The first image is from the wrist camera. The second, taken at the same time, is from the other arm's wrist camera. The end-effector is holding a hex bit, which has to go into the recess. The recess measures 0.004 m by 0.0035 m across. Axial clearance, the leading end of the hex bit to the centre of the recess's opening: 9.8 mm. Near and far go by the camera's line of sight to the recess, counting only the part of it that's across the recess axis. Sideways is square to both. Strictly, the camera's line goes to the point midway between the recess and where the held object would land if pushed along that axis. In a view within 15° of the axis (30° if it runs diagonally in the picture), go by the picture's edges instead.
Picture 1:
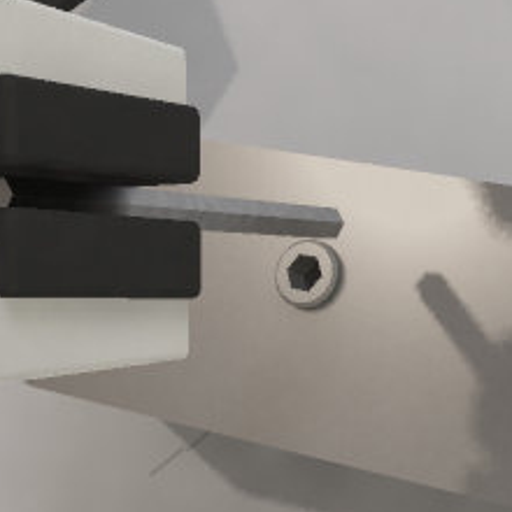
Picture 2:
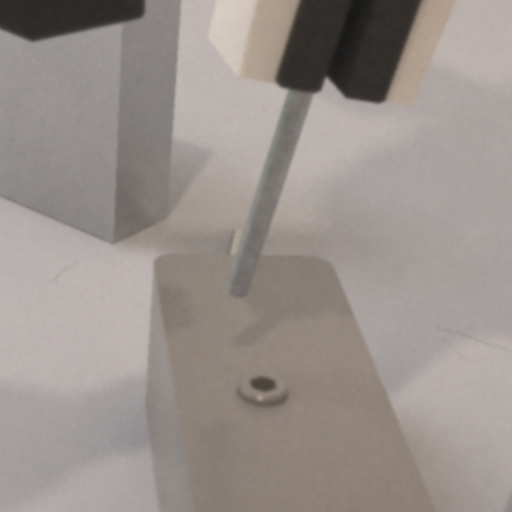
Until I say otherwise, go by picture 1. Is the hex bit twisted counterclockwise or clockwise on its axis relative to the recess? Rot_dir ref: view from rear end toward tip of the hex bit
counterclockwise
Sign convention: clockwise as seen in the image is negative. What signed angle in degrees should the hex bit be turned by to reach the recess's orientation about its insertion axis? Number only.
-10.6
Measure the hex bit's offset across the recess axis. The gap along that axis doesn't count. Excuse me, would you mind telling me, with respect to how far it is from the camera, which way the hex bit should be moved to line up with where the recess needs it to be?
Farther from the camera
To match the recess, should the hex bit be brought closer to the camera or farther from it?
Farther
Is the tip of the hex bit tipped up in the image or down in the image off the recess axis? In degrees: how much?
up, 10.8°
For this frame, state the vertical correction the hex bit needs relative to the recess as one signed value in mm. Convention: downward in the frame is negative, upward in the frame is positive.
-5.2 mm
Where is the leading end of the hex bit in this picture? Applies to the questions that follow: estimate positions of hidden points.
(330, 223)
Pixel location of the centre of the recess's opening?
(304, 272)
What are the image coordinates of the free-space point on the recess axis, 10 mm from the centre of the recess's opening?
(254, 250)
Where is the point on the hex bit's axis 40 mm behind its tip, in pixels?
(50, 199)
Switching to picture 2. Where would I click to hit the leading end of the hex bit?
(235, 292)
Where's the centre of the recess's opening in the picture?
(263, 384)
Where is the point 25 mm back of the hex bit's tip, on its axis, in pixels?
(292, 117)
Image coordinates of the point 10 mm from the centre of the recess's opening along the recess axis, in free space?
(271, 318)
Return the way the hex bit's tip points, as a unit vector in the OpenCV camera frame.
[-0.26, 0.80, 0.53]
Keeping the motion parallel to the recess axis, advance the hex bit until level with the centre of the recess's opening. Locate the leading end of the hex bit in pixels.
(229, 356)
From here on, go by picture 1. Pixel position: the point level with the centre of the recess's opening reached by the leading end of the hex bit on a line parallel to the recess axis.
(376, 247)
